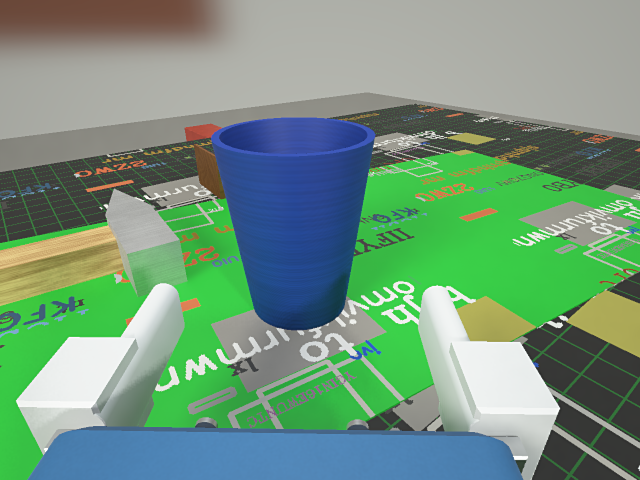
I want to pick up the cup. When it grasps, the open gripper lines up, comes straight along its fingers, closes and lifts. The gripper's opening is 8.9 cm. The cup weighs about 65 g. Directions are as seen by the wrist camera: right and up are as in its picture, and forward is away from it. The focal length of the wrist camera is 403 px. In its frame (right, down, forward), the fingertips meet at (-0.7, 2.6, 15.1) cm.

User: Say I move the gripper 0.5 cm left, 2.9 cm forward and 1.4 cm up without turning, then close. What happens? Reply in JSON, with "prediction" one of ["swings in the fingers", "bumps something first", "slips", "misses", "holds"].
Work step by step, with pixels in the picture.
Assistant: Open fingertips: (191, 266) and (391, 268)
Their height above the table: 4.4 cm
Way in: clear.
Between the pads: nothing. They close 0.3 cm short of it.
Answer: {"prediction": "misses"}
